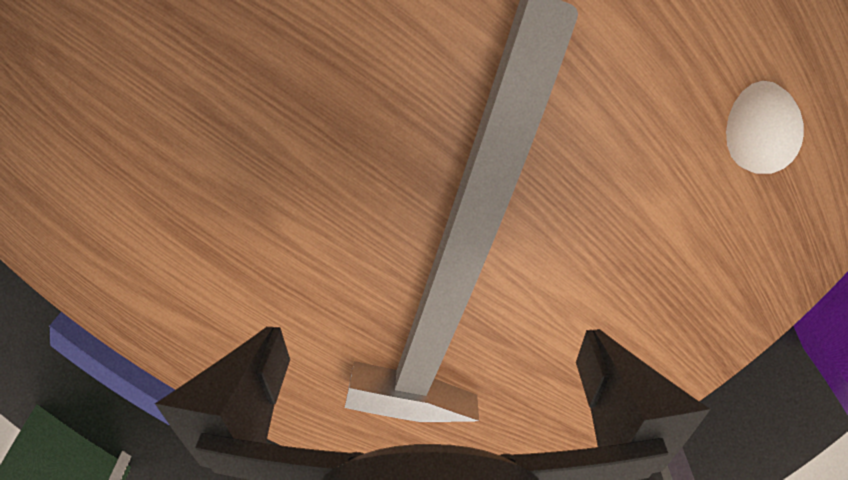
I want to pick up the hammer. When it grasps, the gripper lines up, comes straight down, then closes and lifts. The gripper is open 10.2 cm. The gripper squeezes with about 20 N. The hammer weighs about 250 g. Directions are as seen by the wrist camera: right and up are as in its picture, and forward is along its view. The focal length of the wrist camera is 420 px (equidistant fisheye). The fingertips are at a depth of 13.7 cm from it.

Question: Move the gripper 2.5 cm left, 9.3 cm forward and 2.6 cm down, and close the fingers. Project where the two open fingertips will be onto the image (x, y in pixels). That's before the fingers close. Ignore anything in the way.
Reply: (298, 347) and (476, 352)

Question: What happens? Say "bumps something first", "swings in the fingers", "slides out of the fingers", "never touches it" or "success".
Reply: success

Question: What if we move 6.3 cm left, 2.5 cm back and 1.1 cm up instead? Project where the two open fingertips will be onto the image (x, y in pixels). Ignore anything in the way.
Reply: (99, 312) and (390, 335)

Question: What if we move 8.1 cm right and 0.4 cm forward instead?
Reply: (518, 342) and (743, 326)

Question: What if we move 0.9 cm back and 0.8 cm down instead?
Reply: (279, 373) and (587, 375)

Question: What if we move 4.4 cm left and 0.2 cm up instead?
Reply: (181, 329) and (455, 344)
